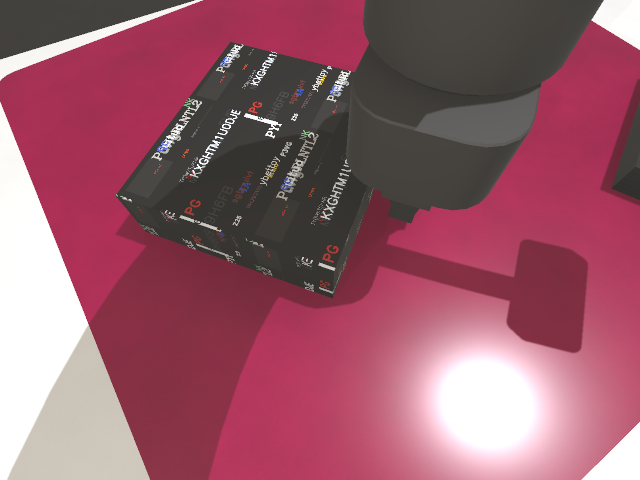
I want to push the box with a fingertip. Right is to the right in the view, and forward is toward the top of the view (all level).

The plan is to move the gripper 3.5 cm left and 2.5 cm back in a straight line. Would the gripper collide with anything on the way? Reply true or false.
true
